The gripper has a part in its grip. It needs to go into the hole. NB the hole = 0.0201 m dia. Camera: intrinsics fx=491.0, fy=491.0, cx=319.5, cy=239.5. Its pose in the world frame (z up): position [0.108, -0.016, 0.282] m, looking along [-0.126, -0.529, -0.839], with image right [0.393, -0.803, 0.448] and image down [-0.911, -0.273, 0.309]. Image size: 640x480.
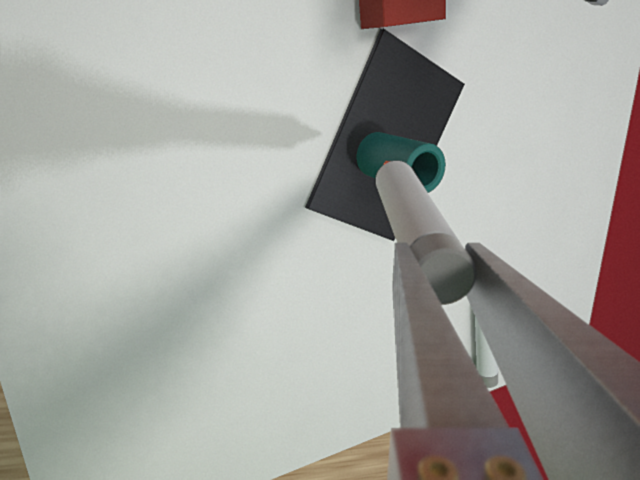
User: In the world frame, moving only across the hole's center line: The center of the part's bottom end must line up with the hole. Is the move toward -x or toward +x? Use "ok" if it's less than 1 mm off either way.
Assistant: +x
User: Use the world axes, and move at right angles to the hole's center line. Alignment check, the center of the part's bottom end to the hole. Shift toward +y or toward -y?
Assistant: -y
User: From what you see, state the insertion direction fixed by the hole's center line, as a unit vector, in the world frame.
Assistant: [0.00, 0.00, -1.00]
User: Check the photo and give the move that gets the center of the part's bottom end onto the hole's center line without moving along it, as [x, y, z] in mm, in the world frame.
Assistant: [6.4, -28.9, 0.0]
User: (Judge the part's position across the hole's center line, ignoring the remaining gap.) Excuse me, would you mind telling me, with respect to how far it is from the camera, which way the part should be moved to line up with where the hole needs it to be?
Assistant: Farther from the camera
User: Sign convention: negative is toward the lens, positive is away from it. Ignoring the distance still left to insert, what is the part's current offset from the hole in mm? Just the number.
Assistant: -29.4
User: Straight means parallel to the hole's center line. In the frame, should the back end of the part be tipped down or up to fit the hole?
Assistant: up
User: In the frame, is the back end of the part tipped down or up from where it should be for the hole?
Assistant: down
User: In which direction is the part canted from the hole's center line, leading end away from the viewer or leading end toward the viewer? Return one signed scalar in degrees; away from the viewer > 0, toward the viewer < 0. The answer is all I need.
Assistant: 25
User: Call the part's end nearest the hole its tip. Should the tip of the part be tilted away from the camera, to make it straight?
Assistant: No
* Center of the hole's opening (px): (425, 169)
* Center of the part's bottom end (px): (386, 162)
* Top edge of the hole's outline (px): (431, 152)
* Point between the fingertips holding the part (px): (433, 262)
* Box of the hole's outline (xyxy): [411, 152, 439, 186]
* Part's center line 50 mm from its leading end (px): (400, 190)
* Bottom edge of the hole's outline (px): (420, 186)
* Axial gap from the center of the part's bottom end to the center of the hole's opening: 1.6 mm
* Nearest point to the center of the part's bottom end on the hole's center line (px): (427, 170)
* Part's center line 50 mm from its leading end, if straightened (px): (447, 181)
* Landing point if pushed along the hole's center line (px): (384, 162)
